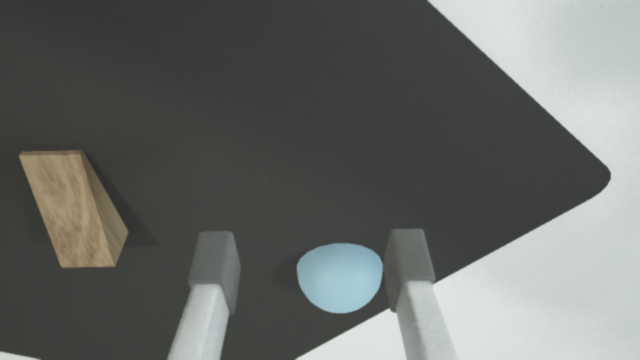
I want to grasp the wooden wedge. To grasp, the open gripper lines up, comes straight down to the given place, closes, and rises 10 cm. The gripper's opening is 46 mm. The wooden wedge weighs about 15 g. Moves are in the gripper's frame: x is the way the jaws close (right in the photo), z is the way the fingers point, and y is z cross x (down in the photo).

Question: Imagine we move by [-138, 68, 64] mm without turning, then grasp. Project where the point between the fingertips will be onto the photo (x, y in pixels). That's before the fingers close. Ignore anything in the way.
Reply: [53, 226]

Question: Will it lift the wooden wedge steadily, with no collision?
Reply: No.

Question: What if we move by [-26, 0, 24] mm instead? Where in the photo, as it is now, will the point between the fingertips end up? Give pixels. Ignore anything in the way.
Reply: [236, 192]

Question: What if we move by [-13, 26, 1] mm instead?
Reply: [277, 289]

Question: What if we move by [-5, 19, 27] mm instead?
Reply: [297, 219]
